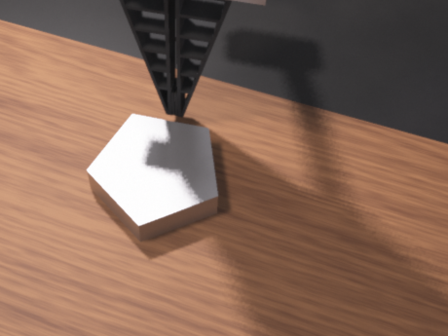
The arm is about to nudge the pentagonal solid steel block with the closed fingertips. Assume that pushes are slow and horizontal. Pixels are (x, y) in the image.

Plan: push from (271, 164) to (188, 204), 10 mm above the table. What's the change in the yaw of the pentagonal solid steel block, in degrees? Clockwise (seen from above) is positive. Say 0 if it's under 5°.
28
